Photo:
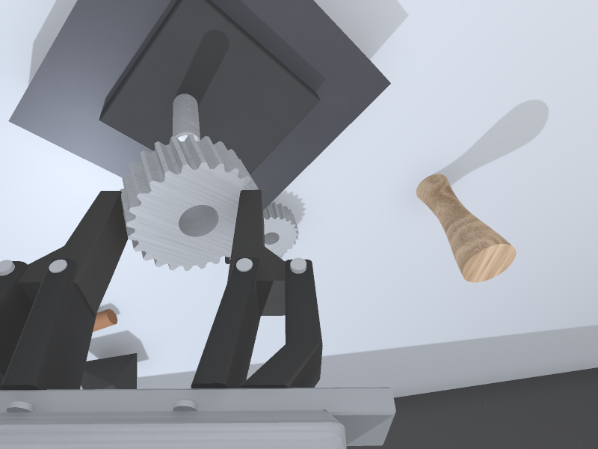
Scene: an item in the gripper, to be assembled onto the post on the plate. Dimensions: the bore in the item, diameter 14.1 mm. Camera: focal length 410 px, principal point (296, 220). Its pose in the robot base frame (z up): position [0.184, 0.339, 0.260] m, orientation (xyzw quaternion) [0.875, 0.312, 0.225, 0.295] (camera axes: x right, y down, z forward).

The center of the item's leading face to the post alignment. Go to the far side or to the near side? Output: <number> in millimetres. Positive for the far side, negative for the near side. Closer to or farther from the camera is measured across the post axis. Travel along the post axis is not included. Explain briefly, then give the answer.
Leading end at (187, 190), post at (186, 145)
Gap along the axis ≈ 38.6 mm
Pushed straight on, it lands at (185, 139)
Its miss has a component of 6.2 px to the near side
Scale that way ≈ 1.93 px/mm
Offset = 6.2 / 1.93 = 3.2 mm
Answer: 3.2

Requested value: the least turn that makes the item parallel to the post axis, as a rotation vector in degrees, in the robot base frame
[9, -8, 0]

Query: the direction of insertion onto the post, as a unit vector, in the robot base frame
[0.00, 0.00, -1.00]

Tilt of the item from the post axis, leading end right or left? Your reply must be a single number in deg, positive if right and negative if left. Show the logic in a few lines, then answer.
Leading end at (187, 190)
10 mm back along its center line: (193, 206)
If it were straight, that would be at (187, 207)
The difference has a component of 5.7 px right
At about 2.83 px/mm, that's 5.7 / 2.83 = 2.0 mm
Its rear end leans asin(2.0 / 10) = 12° that way, so its leading end points left
Answer: -12

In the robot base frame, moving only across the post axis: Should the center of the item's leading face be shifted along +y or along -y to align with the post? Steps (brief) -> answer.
Move right ≈ 0.3 mm, along [0.82, 0.57, 0.00]
Move to the far side ≈ 3.2 mm, along [0.57, -0.82, 0.00]
y: 0.3 × 0.57 + 3.2 × -0.82 = -2.5 mm
Answer: -y

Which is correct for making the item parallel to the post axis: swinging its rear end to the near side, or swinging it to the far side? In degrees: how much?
Far side, 2°

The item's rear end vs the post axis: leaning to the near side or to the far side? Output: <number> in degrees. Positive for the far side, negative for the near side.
-2
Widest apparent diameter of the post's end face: 24 px
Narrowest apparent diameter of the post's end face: 20 px
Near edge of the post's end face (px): (186, 135)
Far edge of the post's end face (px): (186, 155)
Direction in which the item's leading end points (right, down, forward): [-0.40, -0.61, 0.69]
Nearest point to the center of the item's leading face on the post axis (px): (188, 197)
